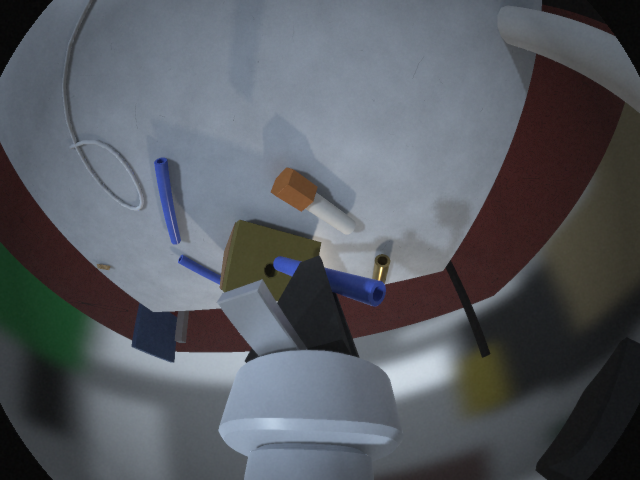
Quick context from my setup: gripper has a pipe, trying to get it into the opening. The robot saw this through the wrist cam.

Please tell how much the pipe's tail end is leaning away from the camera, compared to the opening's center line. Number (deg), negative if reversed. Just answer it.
6
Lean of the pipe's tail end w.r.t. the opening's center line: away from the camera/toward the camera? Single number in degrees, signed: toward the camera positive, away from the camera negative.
-6
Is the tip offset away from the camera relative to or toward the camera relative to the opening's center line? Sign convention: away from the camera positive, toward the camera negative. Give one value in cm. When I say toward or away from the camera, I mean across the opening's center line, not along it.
-0.64
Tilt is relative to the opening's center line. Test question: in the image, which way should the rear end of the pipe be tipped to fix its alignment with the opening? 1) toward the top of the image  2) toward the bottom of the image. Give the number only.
1
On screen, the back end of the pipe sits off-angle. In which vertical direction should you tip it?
Up
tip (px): [280, 263]
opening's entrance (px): [271, 270]
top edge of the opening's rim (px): [272, 263]
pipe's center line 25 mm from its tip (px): [291, 267]
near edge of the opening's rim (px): [265, 269]
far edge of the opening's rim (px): [278, 271]
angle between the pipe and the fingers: 39°
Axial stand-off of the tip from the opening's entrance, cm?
Hard to tell from this far: about 3.70 to 6.50 cm. A closer look would settle it.
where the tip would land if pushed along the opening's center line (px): [267, 262]
